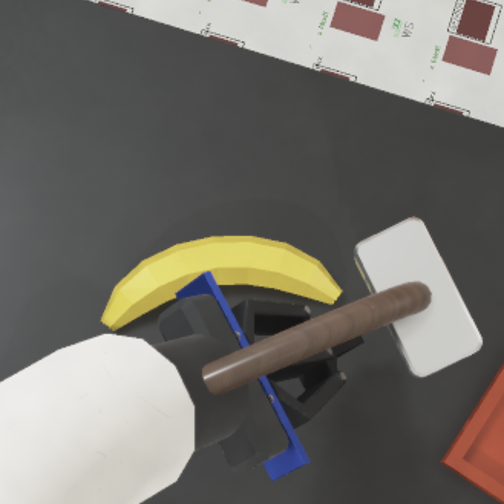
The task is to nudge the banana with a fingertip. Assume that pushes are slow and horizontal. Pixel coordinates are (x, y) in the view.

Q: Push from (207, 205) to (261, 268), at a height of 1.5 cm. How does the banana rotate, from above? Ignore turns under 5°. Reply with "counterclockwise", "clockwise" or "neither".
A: clockwise
